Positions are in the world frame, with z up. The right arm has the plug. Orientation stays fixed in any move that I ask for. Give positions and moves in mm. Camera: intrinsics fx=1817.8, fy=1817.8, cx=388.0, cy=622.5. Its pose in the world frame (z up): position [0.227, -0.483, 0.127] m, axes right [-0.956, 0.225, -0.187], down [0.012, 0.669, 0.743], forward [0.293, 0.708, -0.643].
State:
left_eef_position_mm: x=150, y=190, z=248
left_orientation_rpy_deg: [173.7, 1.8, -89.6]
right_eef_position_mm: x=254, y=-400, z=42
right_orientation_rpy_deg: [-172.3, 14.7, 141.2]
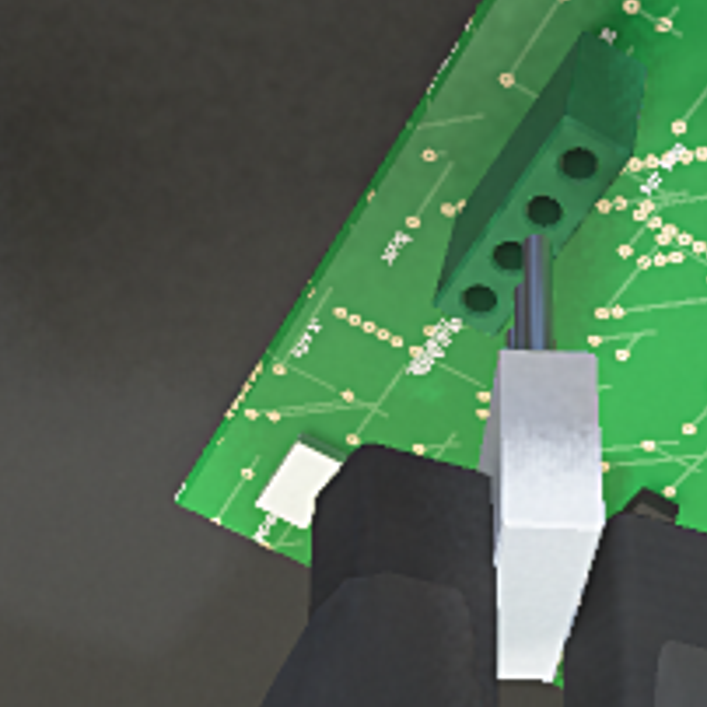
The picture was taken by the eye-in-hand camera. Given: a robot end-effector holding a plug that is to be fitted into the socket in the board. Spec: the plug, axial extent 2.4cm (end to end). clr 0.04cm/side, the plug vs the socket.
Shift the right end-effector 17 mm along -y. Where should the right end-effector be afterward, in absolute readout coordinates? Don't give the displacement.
x=254, y=-417, z=42
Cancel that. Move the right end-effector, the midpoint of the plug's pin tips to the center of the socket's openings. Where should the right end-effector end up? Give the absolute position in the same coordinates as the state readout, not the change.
x=256, y=-398, z=30
